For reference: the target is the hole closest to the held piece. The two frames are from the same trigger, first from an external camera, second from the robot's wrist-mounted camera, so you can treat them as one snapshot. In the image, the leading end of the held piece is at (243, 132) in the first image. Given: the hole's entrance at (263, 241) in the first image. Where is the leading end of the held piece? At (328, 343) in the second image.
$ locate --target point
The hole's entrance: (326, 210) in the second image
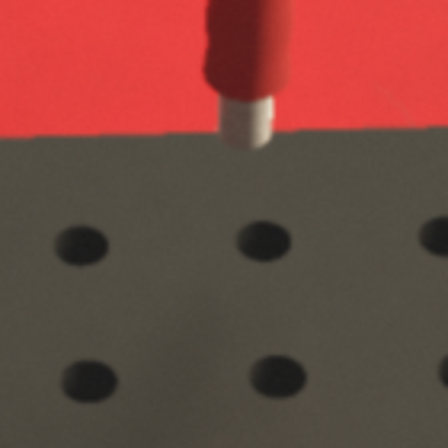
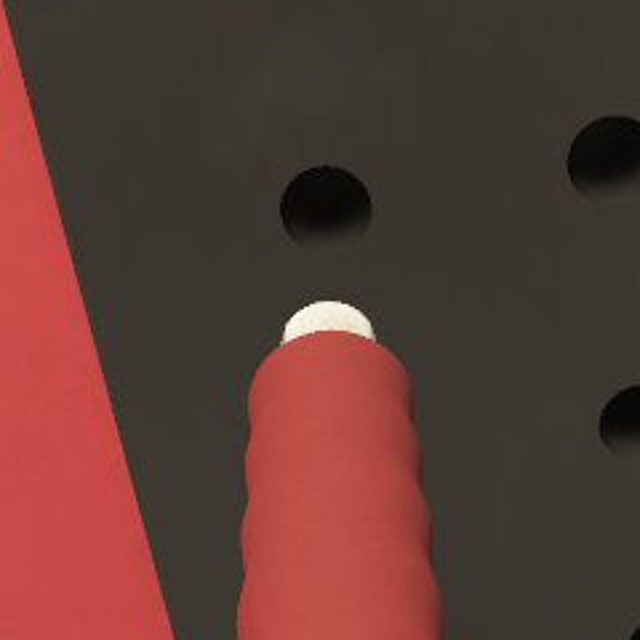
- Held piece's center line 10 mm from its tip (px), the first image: (247, 62)
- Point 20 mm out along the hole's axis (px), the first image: (271, 107)
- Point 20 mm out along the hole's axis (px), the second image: (331, 326)
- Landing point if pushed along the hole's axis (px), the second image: (324, 250)
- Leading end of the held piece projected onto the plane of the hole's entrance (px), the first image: (237, 237)

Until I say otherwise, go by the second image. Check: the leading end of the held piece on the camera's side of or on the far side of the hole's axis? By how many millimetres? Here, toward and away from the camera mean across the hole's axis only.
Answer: 3 mm to the far side

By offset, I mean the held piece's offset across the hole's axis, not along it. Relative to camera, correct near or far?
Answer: Near
